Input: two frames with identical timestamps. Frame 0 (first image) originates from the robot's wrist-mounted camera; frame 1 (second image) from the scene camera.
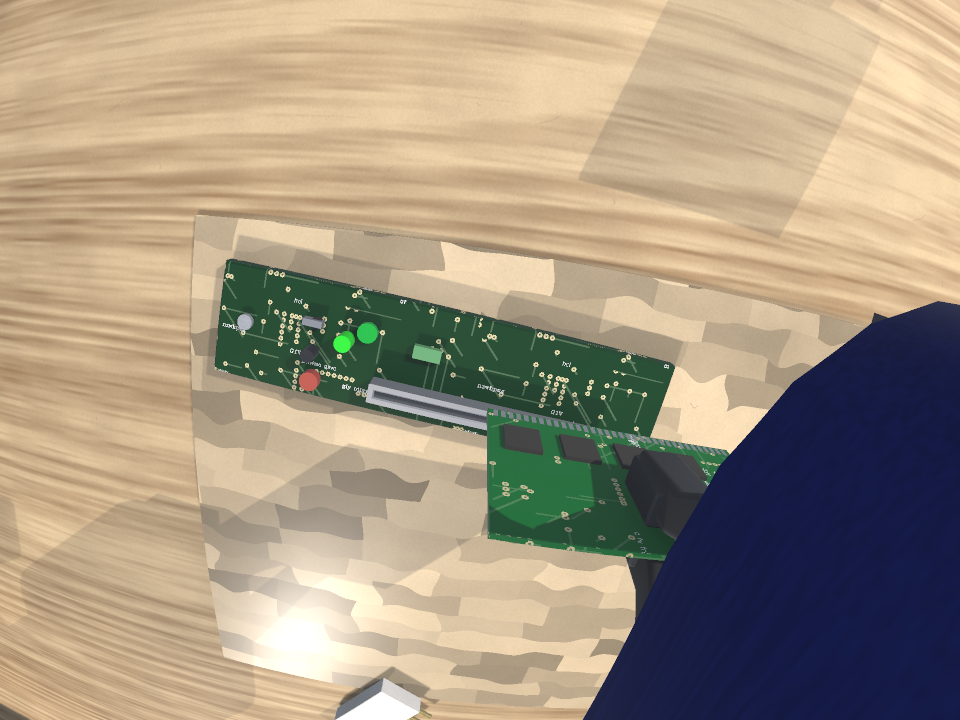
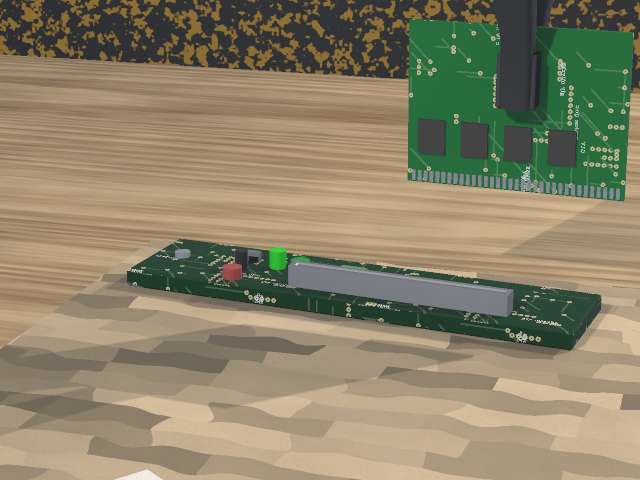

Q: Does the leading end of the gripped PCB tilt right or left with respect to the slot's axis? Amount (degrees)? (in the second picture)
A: Right, 1°
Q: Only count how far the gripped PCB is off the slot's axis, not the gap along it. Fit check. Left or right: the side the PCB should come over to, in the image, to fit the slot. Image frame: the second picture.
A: Left
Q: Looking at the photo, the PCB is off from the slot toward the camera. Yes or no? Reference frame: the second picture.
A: No
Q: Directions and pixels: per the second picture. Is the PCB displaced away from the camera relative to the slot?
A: Yes
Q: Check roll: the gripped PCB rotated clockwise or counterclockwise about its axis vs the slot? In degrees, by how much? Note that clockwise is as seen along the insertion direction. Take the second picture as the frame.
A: Counterclockwise, 2°
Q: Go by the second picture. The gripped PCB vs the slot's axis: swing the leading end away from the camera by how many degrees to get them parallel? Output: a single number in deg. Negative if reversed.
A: -2
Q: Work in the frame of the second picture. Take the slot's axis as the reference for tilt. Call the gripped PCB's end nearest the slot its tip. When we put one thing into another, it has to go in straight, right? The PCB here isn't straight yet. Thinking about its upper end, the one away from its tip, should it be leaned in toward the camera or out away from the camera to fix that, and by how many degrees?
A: Out away from the camera, 2 degrees.
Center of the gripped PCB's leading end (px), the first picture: [614, 433]
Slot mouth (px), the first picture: [482, 419]
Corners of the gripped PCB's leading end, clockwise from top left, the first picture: [493, 408], [722, 449], [720, 453], [491, 414]
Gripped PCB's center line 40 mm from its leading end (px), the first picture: [655, 519]
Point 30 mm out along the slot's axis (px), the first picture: [482, 463]
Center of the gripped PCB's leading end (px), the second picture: [513, 190]
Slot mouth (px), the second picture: [398, 277]
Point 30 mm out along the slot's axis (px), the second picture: [400, 187]
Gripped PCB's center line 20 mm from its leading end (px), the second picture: [515, 129]
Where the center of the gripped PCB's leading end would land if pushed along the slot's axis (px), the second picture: [510, 275]
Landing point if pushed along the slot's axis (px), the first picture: [593, 396]
